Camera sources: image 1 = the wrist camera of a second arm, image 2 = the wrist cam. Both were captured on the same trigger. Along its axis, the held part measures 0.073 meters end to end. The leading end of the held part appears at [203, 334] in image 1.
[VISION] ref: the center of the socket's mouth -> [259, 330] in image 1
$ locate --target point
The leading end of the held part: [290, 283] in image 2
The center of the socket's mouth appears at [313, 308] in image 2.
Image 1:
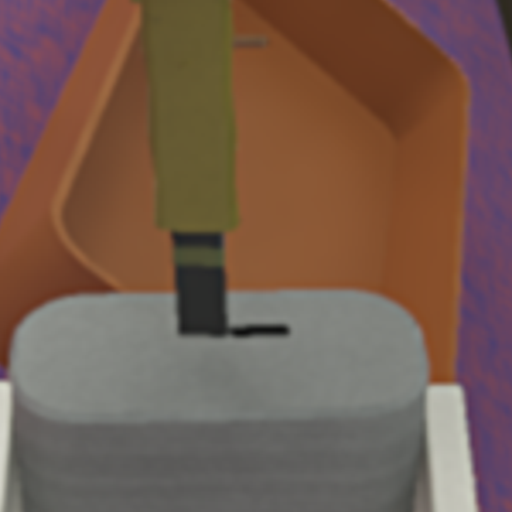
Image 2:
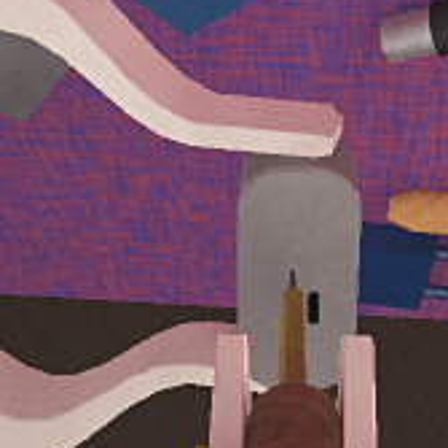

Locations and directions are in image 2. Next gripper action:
Swing the held part's tail end 2 deg farther from the camera, pivoting on its tip. Twist it 8 deg counterclockwise, as seen from its tail end. Shift the held part 3 mm right and 4 mm farther from the camera. Then slide it straight in.
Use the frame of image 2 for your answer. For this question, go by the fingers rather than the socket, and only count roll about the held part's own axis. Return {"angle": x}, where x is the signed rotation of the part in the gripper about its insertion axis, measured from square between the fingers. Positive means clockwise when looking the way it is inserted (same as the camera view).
{"angle": 8}
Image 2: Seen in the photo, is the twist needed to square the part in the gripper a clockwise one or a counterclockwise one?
It's a counterclockwise twist.
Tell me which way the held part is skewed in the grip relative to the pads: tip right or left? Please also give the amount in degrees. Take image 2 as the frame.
1 deg left
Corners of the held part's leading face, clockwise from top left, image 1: [178, 331], [228, 332], [227, 337], [177, 336]
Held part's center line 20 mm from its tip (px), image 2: [291, 344]
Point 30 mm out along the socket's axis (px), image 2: [314, 418]
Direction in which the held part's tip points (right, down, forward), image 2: [0.01, -0.43, 0.90]
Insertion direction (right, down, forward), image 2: [0.03, -0.46, 0.89]
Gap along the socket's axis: 2 mm
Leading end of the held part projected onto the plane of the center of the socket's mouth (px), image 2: [291, 277]
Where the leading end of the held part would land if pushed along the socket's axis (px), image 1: [203, 355]
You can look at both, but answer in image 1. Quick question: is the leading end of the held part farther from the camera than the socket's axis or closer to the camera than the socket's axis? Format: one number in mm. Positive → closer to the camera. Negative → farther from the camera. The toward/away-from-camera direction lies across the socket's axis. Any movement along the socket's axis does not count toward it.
3
